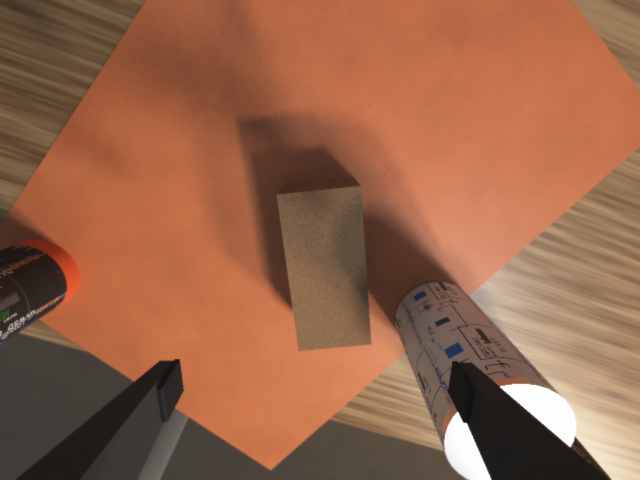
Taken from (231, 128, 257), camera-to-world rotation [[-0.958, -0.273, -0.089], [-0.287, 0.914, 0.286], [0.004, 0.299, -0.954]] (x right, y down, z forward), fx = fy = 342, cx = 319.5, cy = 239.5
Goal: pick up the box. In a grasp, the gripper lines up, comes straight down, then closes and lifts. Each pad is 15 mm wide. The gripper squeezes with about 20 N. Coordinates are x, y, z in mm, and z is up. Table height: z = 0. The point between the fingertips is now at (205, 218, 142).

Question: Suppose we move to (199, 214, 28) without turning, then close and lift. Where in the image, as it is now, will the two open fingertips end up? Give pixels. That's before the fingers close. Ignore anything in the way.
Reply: (250, 265) and (400, 266)

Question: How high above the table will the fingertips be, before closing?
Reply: 28 mm

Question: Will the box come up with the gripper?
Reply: Yes

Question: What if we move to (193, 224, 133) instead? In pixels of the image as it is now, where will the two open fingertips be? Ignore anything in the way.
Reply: (213, 380) and (460, 381)

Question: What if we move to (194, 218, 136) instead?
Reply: (212, 371) and (467, 373)

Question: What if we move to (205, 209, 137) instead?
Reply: (190, 350) and (453, 352)

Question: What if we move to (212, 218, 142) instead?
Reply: (163, 370) and (432, 371)

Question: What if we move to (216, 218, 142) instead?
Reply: (154, 367) and (423, 369)

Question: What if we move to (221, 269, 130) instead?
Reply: (139, 436) and (367, 437)

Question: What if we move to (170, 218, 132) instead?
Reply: (268, 377) and (513, 379)
